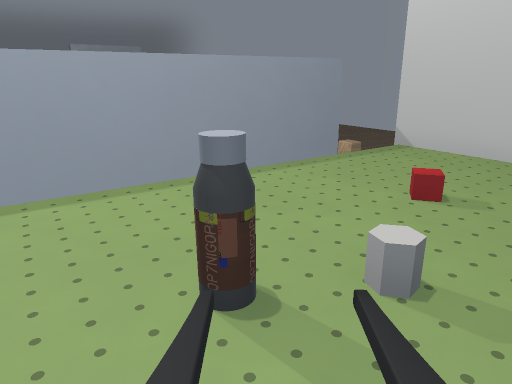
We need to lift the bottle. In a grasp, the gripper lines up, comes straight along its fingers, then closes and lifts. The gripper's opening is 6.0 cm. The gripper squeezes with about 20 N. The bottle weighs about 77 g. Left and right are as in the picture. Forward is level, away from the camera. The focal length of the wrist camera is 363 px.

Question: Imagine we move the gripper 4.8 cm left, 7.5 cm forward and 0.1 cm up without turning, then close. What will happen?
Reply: A finger hits the bottle on the way in.
